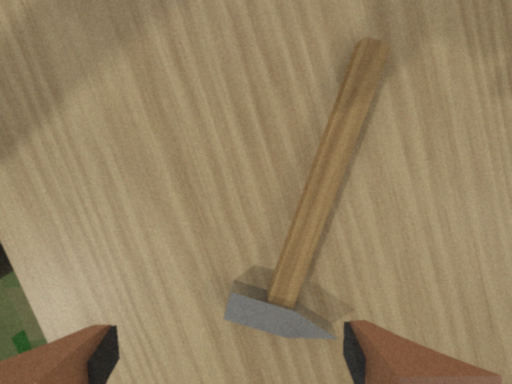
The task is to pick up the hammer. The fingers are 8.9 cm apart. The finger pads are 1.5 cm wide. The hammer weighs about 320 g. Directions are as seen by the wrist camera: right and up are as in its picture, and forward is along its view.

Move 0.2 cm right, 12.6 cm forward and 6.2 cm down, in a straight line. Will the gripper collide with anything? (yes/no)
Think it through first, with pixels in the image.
Path of the gripper's tip: (231, 339) to (245, 358)
Height above the table: 15.1 cm to 3.9 cm
Nothing is in the way.
Answer: no
